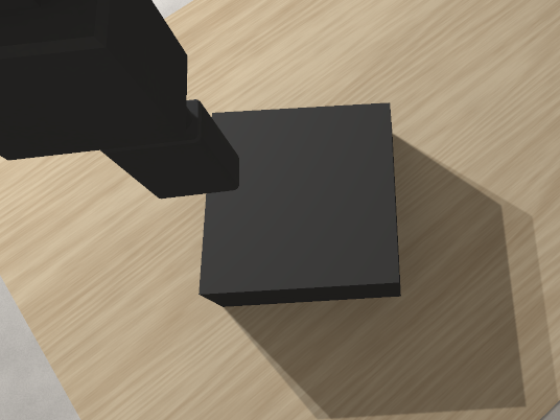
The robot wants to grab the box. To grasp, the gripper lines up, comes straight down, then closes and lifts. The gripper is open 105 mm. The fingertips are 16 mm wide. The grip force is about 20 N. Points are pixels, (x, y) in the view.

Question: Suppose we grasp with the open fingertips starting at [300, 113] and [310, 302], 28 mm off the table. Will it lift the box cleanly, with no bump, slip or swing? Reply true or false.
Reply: true
